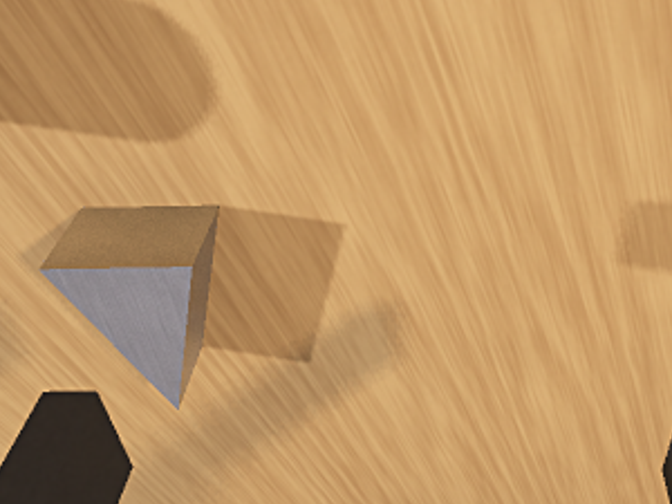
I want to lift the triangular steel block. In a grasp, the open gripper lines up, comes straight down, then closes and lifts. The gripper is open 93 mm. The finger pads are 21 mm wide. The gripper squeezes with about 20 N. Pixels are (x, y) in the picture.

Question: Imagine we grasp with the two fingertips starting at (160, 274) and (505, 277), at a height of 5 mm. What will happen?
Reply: A finger hits the triangular steel block on the way in.
